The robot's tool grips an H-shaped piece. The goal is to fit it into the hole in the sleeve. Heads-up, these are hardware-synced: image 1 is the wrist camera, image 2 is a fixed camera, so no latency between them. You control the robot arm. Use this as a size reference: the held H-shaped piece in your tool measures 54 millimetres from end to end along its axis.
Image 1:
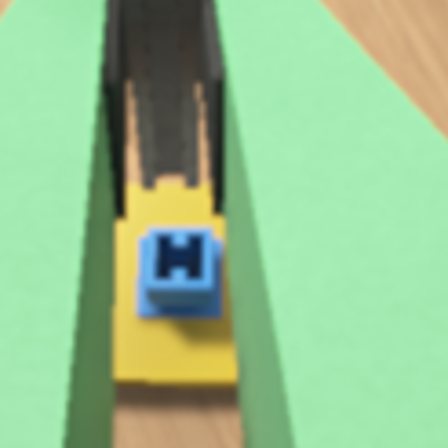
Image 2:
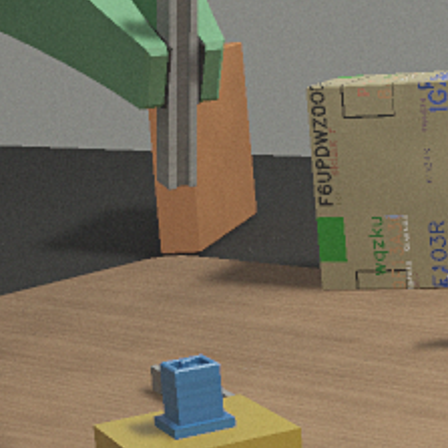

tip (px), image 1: (170, 167)
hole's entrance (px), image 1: (179, 257)
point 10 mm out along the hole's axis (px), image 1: (179, 240)
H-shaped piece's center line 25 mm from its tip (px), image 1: (162, 33)
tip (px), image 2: (176, 184)
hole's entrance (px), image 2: (189, 362)
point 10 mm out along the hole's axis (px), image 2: (185, 321)
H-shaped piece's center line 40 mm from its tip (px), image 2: (177, 19)
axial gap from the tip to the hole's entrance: 43 mm
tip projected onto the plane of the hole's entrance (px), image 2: (193, 361)
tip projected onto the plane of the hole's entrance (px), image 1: (173, 258)
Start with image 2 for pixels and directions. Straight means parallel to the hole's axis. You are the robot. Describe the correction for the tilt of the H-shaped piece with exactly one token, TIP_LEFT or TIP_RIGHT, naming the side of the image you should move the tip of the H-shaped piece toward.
TIP_RIGHT
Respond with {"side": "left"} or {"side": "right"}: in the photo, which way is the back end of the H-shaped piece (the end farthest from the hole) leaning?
{"side": "right"}
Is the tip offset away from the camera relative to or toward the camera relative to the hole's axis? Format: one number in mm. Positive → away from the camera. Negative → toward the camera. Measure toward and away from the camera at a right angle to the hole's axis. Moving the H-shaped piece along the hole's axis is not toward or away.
1
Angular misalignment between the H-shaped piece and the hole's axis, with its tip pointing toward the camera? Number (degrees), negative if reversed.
-11
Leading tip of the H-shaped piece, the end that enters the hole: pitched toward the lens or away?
Away
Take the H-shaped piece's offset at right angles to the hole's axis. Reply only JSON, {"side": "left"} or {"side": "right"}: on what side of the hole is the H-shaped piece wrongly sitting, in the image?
{"side": "right"}
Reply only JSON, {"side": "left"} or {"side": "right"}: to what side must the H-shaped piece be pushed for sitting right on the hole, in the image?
{"side": "left"}
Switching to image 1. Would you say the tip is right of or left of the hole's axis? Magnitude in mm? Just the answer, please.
left, 1 mm
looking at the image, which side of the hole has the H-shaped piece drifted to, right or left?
left
